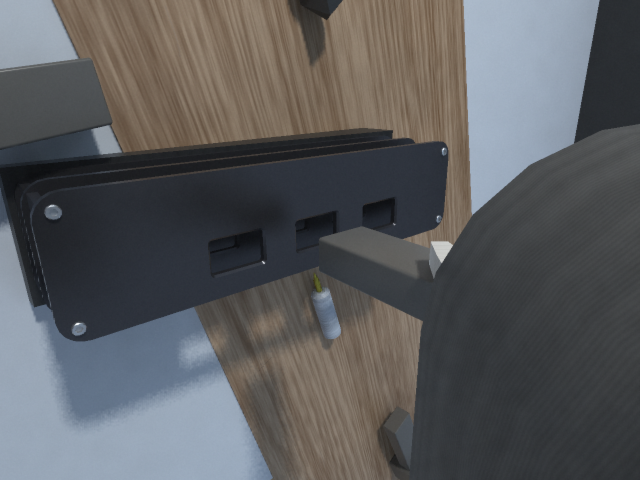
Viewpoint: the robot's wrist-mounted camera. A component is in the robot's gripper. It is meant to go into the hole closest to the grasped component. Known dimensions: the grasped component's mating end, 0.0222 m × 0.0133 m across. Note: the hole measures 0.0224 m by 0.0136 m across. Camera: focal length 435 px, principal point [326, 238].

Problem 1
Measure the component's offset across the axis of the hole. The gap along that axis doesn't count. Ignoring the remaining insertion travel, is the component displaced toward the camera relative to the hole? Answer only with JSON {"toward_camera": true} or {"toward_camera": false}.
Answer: {"toward_camera": true}
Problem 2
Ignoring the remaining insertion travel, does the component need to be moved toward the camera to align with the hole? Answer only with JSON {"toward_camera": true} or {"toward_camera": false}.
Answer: {"toward_camera": false}
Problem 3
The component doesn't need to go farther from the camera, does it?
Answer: Yes, it does.
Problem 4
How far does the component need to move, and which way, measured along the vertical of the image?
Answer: 2.9 mm toward the top
